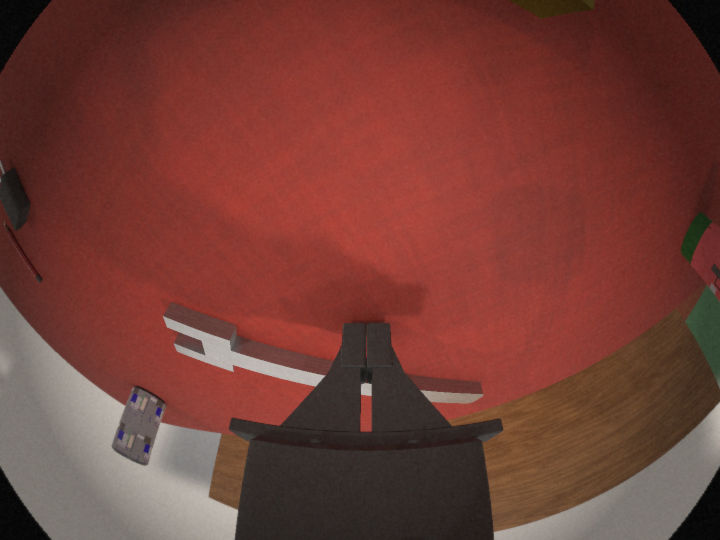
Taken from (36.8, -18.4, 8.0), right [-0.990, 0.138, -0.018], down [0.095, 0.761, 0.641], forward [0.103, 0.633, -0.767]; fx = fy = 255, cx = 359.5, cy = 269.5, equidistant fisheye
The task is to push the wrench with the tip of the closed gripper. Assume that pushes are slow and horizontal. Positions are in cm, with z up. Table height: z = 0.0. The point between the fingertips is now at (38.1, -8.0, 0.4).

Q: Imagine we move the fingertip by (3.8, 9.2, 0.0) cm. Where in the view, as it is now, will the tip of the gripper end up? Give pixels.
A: (333, 400)

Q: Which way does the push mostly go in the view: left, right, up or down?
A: down

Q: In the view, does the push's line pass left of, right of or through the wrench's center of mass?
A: Right of it

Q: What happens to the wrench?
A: It slides, and turns clockwise by about 25° (seen from above).
